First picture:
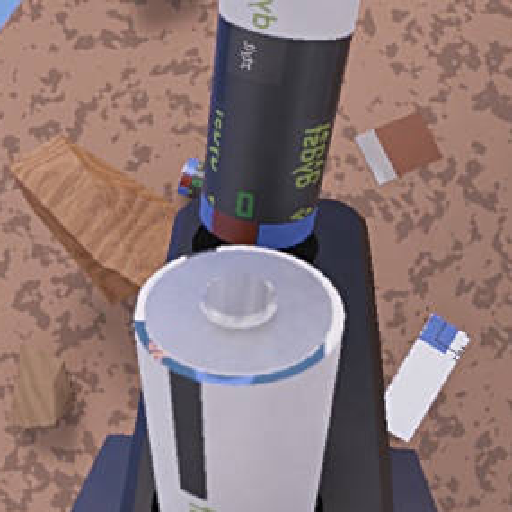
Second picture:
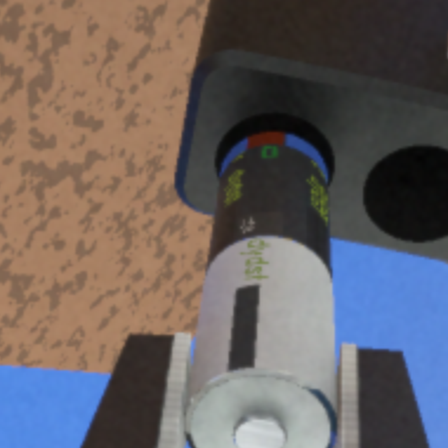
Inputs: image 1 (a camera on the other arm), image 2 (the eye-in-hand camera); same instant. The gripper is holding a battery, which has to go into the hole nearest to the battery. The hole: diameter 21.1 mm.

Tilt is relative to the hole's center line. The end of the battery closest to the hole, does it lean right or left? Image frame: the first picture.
It leans left.
